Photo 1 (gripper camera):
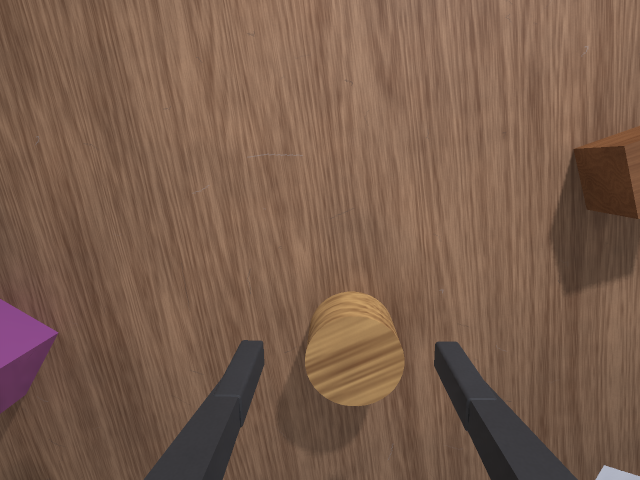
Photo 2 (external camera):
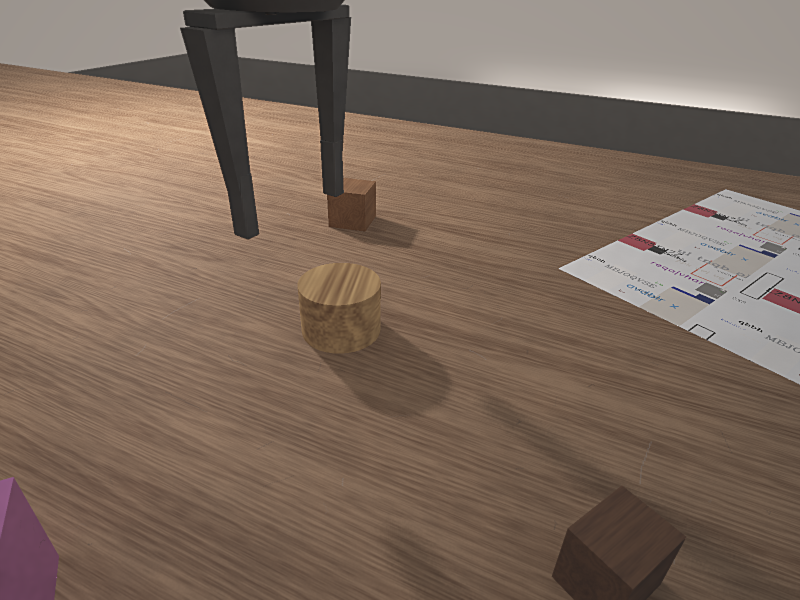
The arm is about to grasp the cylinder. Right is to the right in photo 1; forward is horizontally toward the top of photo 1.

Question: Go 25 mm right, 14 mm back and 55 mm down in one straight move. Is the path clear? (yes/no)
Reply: no
